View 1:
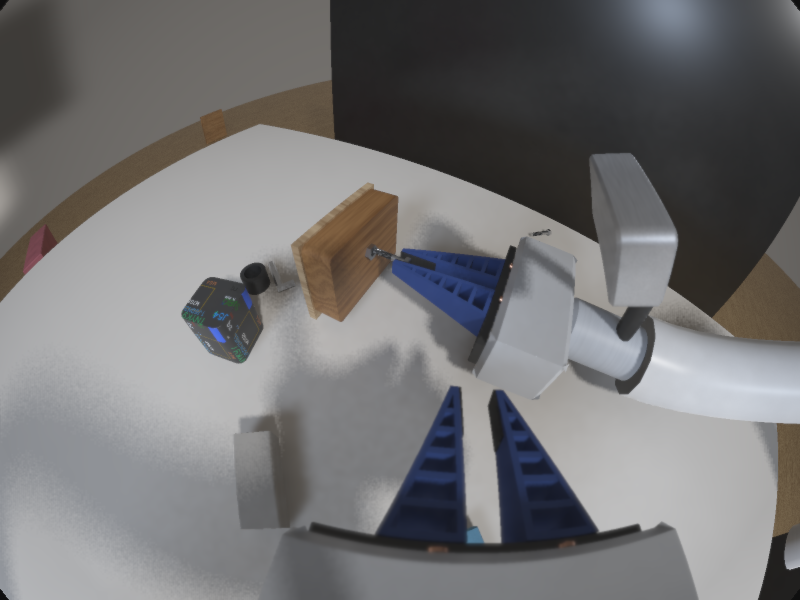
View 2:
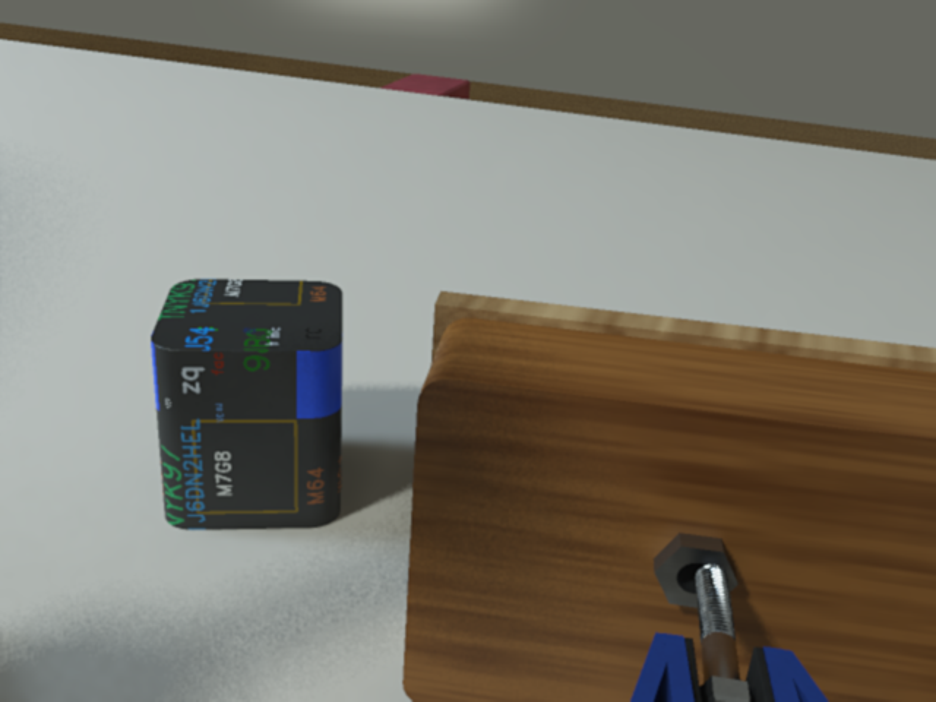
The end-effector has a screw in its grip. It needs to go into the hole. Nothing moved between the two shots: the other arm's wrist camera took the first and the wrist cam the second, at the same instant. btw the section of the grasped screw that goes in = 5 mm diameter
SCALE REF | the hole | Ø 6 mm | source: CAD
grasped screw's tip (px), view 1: [374, 250]
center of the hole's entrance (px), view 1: [373, 252]
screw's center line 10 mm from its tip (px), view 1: [386, 254]
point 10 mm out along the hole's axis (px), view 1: [384, 257]
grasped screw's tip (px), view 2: [711, 576]
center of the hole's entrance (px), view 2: [696, 578]
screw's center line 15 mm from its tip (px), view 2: [718, 643]
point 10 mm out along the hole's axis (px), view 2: [701, 621]
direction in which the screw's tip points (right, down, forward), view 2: [0.16, -0.42, 0.89]
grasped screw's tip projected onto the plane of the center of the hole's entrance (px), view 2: [711, 576]
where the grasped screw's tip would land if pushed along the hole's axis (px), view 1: [374, 250]

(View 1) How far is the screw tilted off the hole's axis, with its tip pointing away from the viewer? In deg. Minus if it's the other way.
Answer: +1
